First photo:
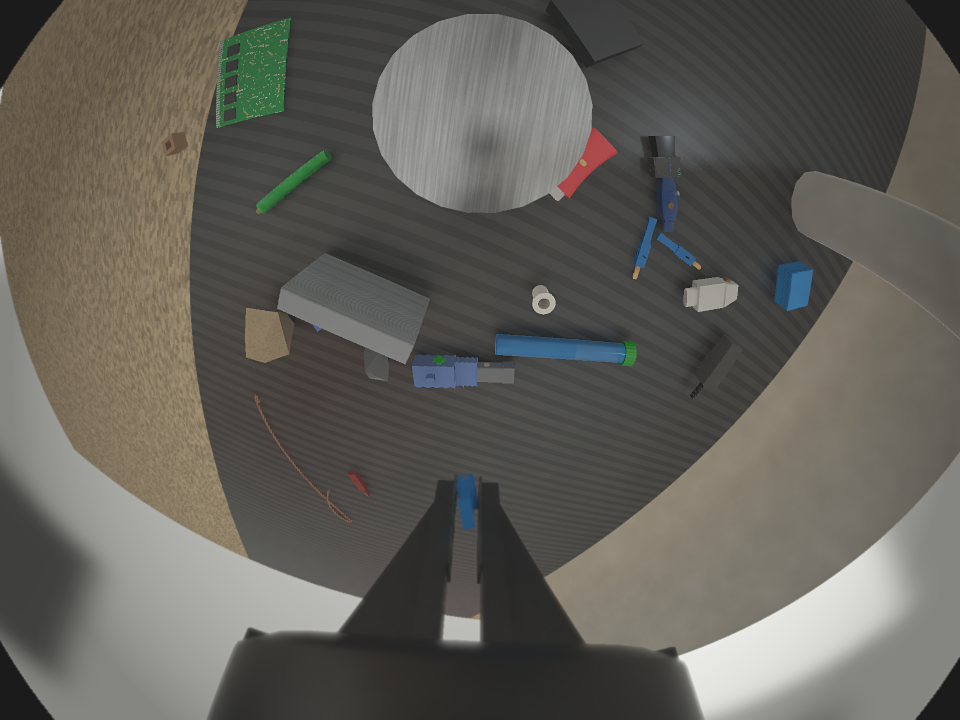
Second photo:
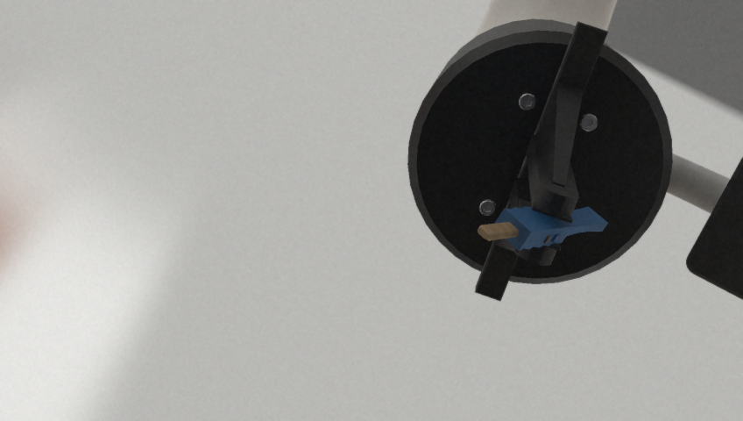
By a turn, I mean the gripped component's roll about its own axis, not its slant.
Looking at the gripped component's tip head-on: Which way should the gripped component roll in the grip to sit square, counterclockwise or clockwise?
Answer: Counterclockwise
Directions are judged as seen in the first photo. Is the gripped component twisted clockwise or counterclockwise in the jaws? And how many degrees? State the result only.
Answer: 13° counterclockwise
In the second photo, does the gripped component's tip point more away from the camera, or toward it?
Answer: Toward
